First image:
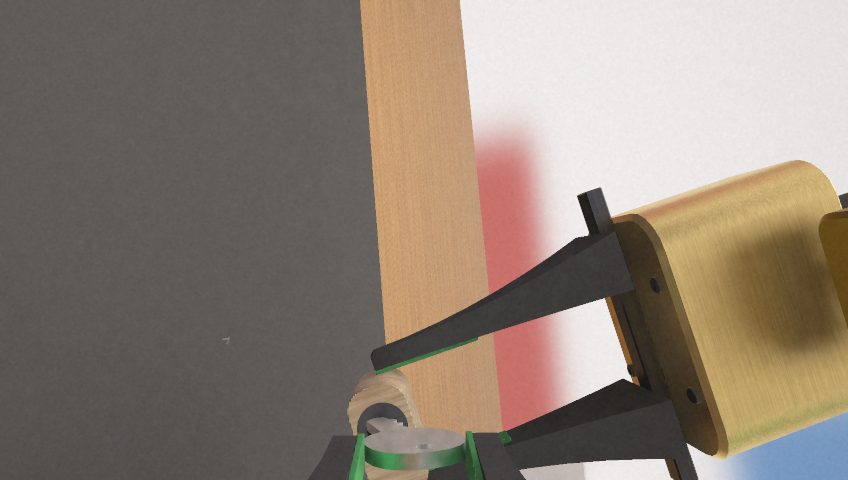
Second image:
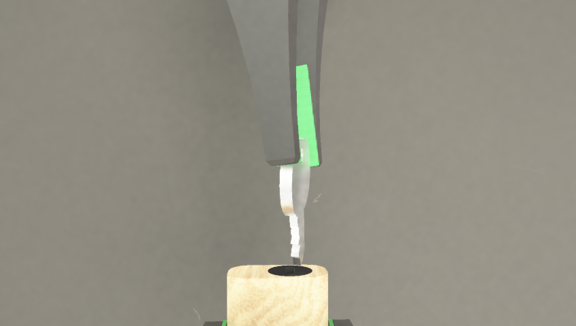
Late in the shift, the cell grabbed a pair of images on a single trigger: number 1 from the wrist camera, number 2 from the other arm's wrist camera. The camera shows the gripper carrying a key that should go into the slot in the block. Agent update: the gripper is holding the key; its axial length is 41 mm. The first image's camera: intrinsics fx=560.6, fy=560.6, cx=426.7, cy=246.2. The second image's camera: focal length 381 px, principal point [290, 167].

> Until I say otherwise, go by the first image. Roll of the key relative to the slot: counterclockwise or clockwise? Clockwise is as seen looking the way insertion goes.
clockwise
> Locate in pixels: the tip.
[378, 421]
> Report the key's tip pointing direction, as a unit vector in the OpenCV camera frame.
[-0.35, 0.10, 0.93]
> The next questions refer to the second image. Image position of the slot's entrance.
[290, 270]
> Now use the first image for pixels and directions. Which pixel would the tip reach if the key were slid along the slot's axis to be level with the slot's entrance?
[379, 419]
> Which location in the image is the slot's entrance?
[382, 428]
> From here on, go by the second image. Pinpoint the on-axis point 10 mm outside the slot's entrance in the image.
[289, 239]
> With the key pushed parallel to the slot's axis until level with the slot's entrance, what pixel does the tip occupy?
[298, 270]
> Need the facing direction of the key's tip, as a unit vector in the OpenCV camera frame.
[0.02, 0.95, 0.31]
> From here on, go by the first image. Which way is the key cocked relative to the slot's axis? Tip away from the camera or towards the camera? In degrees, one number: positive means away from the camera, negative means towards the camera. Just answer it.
8
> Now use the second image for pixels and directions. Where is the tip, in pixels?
[298, 263]
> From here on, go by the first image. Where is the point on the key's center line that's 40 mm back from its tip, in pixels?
[430, 458]
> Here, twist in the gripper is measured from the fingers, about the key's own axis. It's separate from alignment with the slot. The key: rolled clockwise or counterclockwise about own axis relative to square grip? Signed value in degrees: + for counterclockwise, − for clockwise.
1
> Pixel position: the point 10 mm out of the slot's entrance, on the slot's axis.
[380, 439]
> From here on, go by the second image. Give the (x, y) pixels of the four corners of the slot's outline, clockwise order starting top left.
[285, 267], [294, 267], [295, 274], [285, 274]
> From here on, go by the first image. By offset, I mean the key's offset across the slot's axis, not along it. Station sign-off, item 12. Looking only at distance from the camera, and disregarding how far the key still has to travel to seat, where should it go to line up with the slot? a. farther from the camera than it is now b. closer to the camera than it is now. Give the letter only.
a
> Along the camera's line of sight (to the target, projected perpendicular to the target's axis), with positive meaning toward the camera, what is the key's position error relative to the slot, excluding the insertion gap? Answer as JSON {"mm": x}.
{"mm": 2}
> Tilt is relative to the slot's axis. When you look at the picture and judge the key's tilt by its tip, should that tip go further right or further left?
The tip should go further right.
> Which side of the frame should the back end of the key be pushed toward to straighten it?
Left
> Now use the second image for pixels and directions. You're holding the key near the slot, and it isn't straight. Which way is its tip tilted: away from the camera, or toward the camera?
away
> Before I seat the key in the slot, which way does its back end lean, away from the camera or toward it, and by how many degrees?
Toward the camera, by 20 degrees.
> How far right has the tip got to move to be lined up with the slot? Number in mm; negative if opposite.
-3
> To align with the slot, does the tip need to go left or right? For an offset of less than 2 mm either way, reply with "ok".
left
